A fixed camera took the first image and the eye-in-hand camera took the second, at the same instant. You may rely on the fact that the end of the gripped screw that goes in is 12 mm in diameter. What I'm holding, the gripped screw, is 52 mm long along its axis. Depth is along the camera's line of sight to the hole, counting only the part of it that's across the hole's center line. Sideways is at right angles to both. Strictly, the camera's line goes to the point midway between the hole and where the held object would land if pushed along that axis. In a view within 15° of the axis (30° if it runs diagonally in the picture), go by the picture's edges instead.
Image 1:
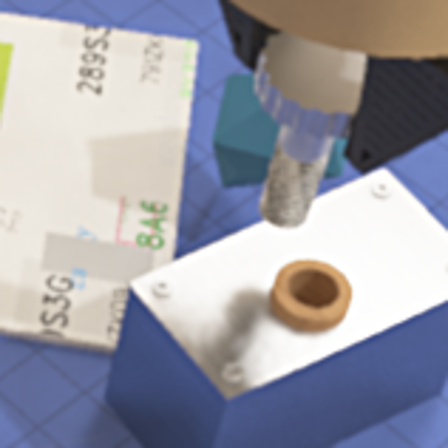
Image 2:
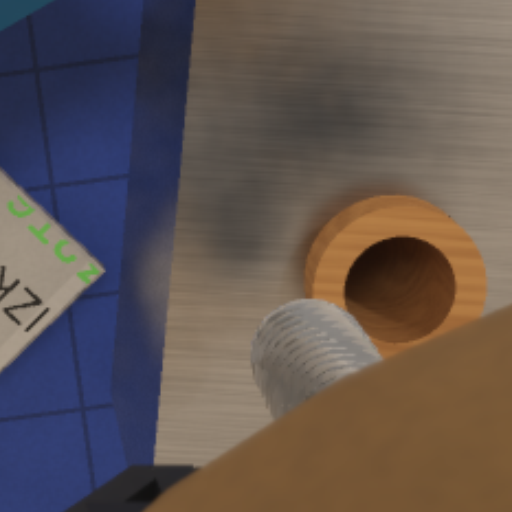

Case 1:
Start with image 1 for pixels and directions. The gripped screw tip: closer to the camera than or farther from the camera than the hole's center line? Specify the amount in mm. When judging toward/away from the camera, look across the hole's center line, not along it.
Farther, 7 mm

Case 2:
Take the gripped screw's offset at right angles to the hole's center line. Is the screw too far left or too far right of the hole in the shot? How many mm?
Left, 12 mm
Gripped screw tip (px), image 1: (283, 212)
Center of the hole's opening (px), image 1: (313, 288)
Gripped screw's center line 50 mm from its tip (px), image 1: (325, 71)
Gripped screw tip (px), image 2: (306, 352)
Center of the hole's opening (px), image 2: (399, 290)
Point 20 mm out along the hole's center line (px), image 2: (454, 354)
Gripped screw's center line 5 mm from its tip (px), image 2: (317, 370)
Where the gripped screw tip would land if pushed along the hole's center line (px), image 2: (277, 301)
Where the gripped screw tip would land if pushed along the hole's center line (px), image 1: (271, 253)

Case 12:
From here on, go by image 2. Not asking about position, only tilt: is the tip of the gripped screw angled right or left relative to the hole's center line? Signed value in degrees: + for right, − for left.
0
